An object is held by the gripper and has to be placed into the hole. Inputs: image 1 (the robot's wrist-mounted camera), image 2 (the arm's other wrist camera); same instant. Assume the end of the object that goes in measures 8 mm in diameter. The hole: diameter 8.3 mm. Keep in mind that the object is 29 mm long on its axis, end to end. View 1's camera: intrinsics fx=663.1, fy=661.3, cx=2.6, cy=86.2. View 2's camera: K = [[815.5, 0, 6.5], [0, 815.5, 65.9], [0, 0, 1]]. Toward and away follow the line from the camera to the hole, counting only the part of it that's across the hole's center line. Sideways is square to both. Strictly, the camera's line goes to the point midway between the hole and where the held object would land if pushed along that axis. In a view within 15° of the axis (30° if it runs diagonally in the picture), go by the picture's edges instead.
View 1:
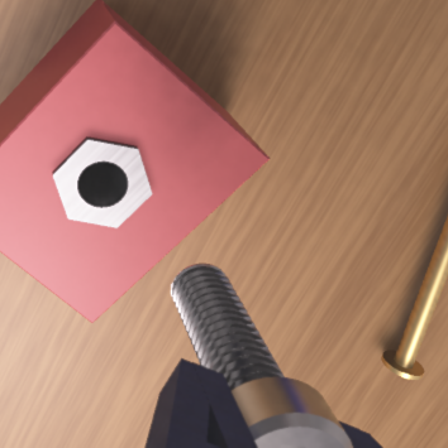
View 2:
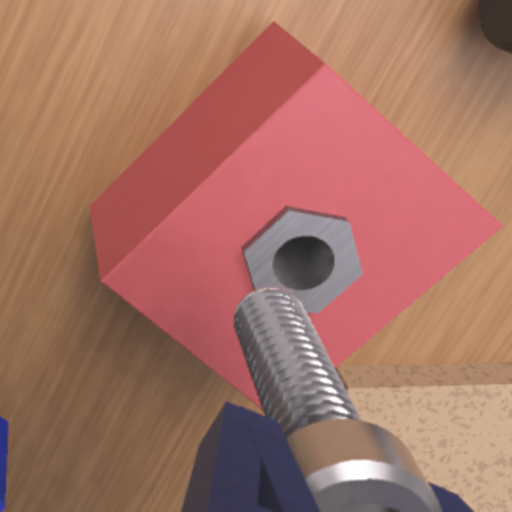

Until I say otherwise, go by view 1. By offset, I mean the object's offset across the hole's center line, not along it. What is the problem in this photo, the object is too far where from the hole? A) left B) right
B
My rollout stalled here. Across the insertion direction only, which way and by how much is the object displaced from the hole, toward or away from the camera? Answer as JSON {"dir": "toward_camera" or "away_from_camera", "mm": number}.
{"dir": "away_from_camera", "mm": 9}
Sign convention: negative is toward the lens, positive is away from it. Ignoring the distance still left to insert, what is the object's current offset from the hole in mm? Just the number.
9
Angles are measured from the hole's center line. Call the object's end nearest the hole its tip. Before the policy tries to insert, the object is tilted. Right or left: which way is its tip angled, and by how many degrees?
Left, 2 degrees
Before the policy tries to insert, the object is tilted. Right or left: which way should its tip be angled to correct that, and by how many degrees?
Right, 2 degrees
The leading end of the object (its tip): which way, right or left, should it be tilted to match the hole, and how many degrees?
Right, 2°
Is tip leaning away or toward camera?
toward
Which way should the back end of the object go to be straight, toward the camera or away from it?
Toward the camera, by 2°.
